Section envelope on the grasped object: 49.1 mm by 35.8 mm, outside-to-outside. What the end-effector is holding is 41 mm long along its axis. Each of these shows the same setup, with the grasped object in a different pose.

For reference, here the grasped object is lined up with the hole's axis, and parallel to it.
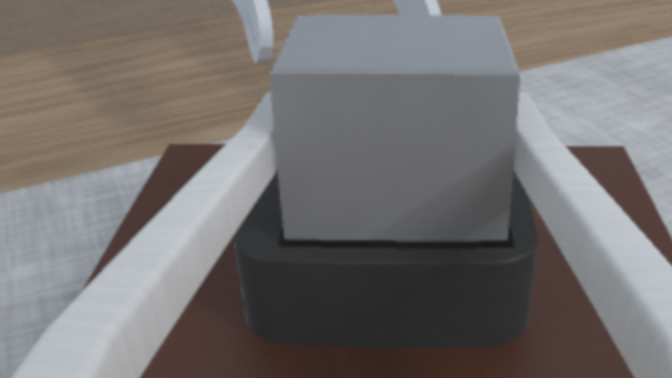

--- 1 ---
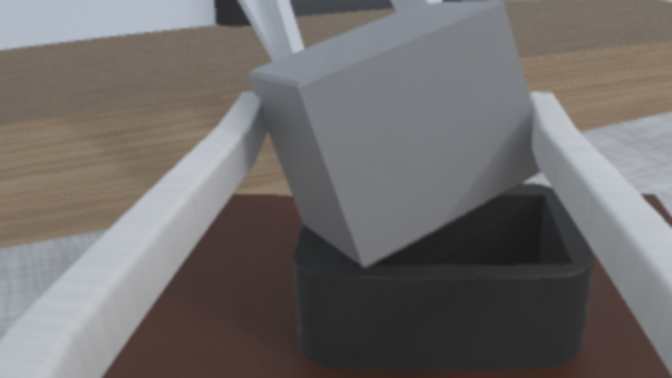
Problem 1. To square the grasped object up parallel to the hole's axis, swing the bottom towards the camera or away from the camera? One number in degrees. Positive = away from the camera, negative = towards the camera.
0.0
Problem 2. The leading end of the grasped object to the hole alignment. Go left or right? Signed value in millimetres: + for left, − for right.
-7
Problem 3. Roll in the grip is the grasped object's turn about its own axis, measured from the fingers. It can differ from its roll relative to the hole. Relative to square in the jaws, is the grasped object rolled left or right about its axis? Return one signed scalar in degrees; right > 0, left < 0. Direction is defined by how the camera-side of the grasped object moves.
29.6
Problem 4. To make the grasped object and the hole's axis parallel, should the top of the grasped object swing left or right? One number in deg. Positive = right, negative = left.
17.1
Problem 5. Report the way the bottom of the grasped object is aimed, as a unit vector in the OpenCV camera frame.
[0.30, 0.92, 0.26]

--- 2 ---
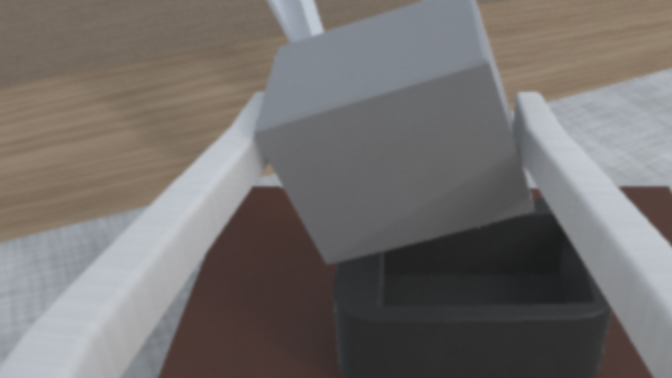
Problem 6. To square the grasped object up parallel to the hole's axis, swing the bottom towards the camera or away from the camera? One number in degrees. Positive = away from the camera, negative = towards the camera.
-9.4
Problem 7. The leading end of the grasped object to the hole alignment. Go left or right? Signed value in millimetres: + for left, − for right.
-14
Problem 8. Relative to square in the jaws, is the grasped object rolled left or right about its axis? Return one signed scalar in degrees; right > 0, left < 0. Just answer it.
1.3
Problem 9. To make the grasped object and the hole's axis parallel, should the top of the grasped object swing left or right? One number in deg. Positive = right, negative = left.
18.0
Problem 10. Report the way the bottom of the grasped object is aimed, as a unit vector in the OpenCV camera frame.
[0.33, 0.79, 0.51]

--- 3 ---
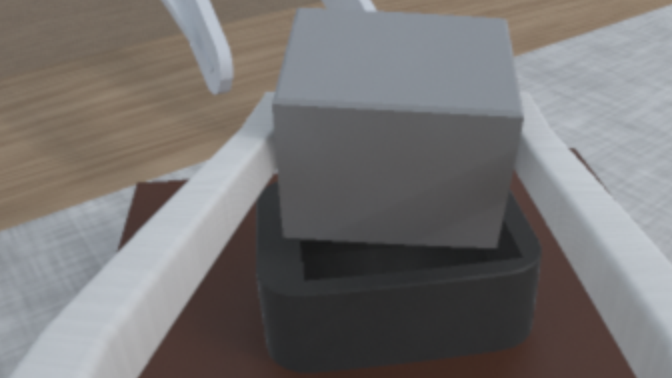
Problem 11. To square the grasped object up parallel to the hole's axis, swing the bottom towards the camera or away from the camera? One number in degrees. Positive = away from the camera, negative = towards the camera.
-13.8
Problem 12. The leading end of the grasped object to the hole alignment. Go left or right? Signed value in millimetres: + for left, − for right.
-2
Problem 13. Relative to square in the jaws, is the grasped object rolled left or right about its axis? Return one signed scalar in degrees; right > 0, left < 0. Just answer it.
-0.4
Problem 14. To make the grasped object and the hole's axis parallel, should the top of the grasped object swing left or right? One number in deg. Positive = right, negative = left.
-3.0
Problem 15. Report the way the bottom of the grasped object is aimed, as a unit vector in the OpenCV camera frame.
[-0.05, 0.78, 0.63]

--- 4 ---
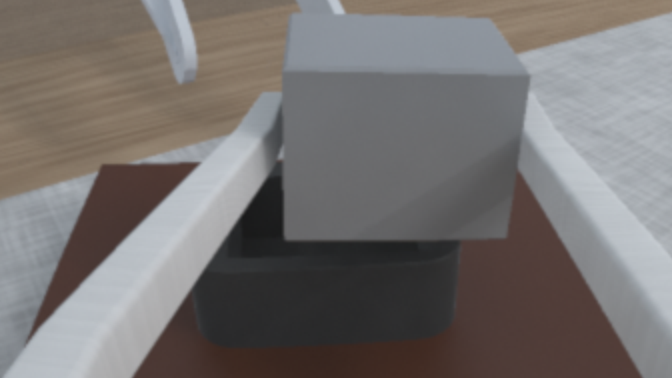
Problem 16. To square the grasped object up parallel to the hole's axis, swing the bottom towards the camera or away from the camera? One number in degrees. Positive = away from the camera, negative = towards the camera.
0.3
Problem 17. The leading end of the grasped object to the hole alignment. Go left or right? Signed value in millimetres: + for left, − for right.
15
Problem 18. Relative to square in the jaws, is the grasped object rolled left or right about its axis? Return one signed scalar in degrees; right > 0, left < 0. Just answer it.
7.0
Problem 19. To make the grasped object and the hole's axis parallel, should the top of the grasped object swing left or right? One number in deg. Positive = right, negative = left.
-2.0
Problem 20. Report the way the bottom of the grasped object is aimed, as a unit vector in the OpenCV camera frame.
[-0.06, 0.91, 0.41]

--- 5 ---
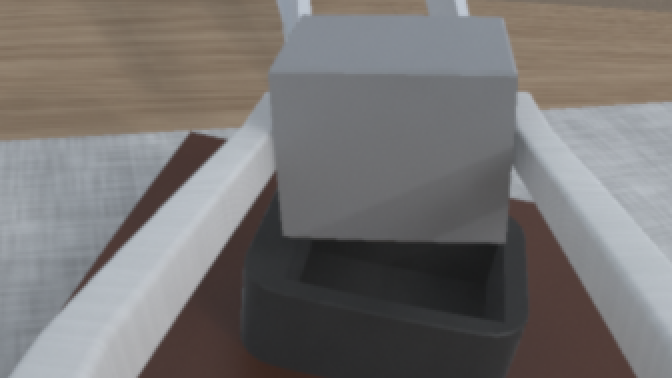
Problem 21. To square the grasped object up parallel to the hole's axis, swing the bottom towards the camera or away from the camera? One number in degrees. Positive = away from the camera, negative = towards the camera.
0.9
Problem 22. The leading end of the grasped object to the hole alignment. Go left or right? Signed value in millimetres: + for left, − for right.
-4
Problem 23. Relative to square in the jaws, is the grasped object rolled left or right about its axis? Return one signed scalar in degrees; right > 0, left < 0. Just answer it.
-2.2
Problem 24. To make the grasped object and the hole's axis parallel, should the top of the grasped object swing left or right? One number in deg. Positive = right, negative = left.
10.0
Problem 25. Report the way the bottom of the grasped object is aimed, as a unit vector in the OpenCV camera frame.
[0.00, 0.91, 0.42]

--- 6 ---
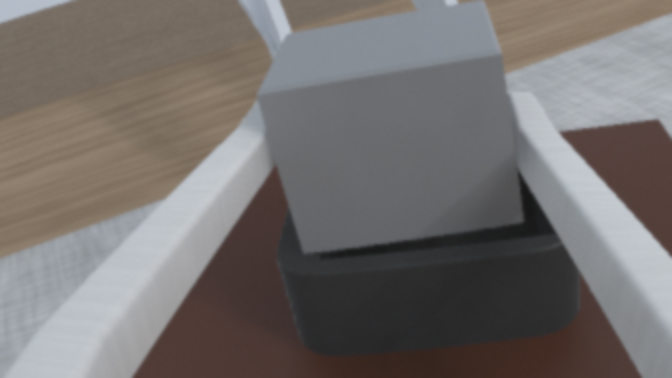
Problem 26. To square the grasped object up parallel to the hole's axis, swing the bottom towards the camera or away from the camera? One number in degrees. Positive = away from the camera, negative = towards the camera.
0.3
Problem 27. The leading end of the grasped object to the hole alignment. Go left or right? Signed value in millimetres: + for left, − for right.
-5
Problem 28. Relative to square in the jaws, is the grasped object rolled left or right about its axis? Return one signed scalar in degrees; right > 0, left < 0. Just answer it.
0.0
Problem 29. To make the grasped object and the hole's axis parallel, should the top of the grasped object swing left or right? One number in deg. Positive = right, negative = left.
2.5
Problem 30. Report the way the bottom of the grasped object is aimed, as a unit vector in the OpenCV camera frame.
[0.18, 0.89, 0.41]

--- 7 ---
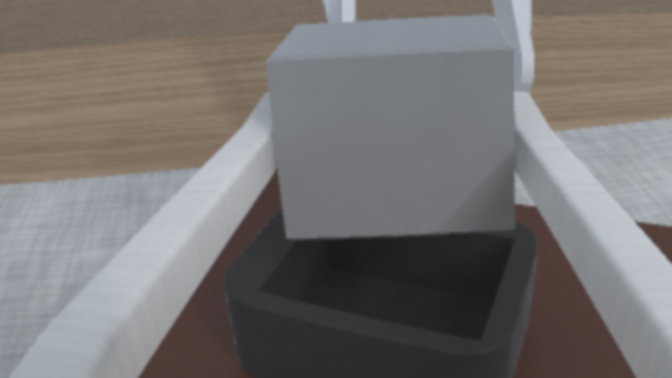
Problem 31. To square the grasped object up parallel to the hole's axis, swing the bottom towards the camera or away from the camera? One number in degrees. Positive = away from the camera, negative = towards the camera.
8.0
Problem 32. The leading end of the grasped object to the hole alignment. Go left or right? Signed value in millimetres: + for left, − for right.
2
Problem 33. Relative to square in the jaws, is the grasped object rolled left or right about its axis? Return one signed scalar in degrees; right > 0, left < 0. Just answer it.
-0.2
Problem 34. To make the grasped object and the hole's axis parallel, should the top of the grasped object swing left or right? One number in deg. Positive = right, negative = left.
2.9
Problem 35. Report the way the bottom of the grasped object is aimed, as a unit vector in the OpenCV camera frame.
[0.06, 0.95, 0.29]
